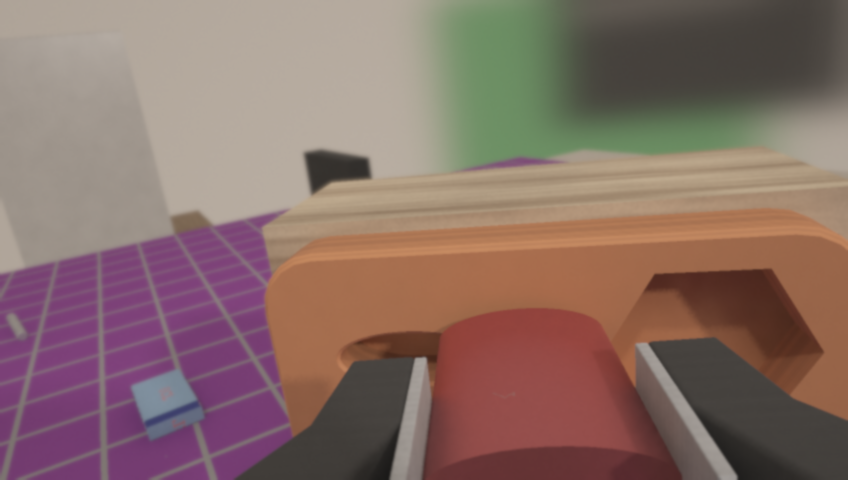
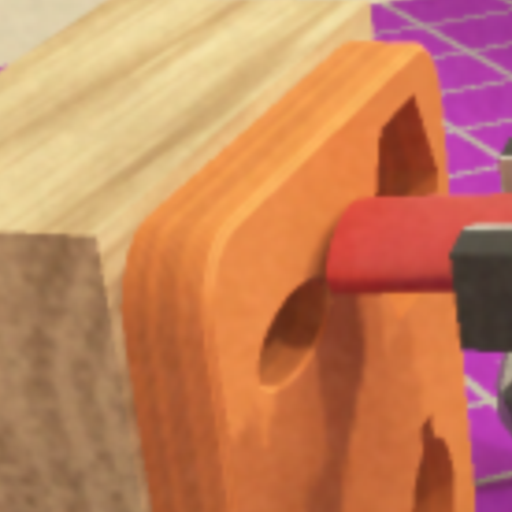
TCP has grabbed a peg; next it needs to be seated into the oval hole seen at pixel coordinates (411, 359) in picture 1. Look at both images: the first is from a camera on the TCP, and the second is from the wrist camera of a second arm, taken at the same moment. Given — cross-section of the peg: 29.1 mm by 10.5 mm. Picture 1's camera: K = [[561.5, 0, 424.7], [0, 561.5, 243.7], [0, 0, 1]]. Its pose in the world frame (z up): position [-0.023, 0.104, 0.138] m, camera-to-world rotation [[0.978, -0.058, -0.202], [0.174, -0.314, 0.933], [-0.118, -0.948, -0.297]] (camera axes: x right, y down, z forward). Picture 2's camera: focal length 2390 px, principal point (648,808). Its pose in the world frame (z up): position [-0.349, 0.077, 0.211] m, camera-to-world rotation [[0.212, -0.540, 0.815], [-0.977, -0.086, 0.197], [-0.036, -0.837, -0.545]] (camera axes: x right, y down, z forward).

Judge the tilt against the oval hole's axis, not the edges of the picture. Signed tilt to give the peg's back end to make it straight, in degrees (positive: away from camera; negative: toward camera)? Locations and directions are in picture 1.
+3.5°
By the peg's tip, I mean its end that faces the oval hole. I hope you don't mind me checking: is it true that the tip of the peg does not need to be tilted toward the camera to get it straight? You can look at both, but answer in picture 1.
No
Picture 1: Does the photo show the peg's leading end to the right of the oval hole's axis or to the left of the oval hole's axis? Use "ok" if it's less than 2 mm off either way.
Right
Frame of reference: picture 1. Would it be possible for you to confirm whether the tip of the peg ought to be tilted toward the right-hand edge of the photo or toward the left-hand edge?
It ought to be tilted toward the right-hand edge.
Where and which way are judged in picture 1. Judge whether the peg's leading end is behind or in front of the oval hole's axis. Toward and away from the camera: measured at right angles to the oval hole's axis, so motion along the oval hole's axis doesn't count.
In front
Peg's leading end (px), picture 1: (520,335)
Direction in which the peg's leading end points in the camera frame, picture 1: [0.08, -0.28, 0.96]
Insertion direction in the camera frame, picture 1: [0.17, -0.31, 0.93]
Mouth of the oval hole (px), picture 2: (296,333)
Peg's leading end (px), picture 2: (349,245)
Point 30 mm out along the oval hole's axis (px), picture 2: (500,343)
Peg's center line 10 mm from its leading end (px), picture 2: (416,243)
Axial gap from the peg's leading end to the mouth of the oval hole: 1.6 mm
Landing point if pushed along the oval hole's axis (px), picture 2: (339,245)
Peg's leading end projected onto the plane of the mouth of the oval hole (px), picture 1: (520,331)
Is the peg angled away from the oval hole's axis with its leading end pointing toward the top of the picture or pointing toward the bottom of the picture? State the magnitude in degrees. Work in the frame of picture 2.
Down, 3.8°
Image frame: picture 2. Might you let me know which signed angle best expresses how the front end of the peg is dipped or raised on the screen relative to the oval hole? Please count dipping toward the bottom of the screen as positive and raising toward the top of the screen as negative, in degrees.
+3.8°
